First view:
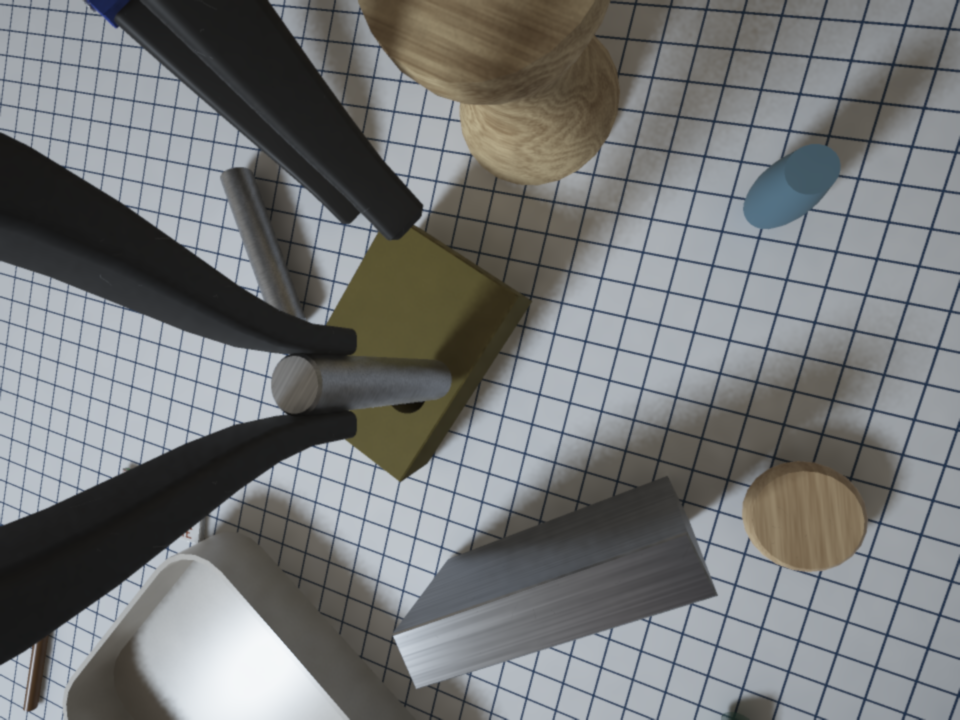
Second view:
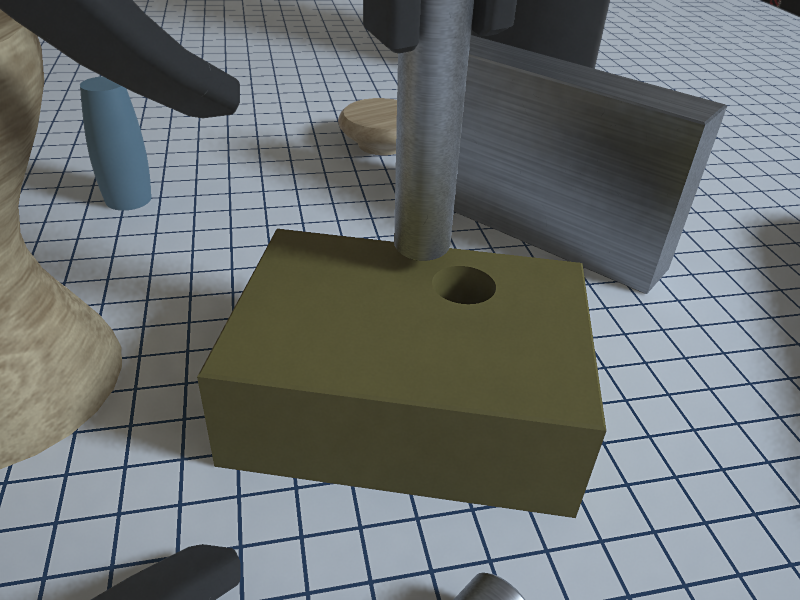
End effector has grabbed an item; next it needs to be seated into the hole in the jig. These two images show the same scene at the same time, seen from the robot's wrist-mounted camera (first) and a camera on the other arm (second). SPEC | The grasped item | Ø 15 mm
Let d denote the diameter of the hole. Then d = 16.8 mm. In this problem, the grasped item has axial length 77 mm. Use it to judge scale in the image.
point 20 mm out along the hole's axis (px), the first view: (384, 398)
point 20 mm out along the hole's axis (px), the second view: (472, 218)
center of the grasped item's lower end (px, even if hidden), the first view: (433, 379)
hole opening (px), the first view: (406, 392)
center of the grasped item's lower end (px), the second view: (422, 244)
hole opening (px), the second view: (464, 284)
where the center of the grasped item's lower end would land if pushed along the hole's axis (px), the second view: (420, 261)
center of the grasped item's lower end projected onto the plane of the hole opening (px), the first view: (438, 378)
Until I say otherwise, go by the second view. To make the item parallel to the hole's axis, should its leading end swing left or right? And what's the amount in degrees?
left, 0.7 degrees
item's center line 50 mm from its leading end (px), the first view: (358, 382)
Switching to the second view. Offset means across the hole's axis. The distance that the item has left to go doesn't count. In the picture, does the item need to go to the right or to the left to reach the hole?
It needs to go to the right.
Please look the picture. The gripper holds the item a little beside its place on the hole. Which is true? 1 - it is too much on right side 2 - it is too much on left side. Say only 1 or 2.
2
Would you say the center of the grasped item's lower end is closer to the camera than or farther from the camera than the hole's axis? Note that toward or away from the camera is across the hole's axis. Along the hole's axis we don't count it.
farther
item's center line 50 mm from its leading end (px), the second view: (432, 63)
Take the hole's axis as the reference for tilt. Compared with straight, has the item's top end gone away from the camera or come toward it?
Toward
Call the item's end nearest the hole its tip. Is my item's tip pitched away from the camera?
Yes.
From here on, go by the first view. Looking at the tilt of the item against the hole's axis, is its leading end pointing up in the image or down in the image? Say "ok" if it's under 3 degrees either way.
down
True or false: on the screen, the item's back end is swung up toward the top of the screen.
True
